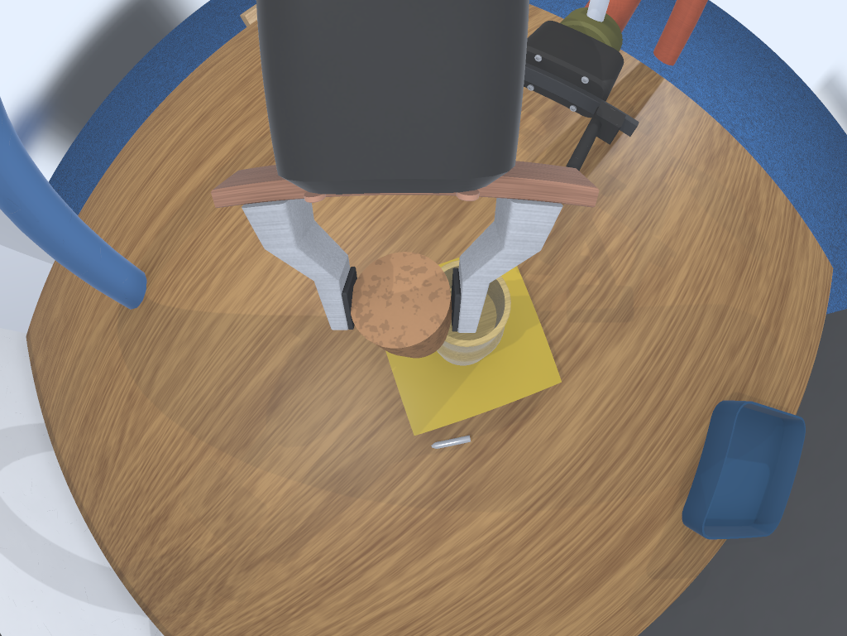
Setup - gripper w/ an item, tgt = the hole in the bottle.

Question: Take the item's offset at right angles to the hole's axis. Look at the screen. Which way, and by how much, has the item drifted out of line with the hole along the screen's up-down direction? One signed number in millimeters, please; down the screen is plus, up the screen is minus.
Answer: +11 mm

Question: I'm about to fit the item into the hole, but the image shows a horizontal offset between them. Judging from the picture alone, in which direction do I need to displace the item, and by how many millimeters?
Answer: Right, 21 mm.

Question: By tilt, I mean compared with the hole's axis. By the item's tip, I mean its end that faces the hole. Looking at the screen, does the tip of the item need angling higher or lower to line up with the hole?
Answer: Higher

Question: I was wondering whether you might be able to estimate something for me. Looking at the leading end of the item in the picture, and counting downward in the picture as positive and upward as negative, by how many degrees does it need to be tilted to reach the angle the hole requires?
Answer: -9.0°

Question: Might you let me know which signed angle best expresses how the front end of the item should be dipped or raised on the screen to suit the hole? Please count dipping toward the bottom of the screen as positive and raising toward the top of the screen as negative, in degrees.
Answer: -9.0°

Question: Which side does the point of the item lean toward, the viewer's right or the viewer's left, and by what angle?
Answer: The viewer's right, 3.6°

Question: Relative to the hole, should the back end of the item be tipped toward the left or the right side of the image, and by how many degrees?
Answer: Toward the right side, 3.6 degrees
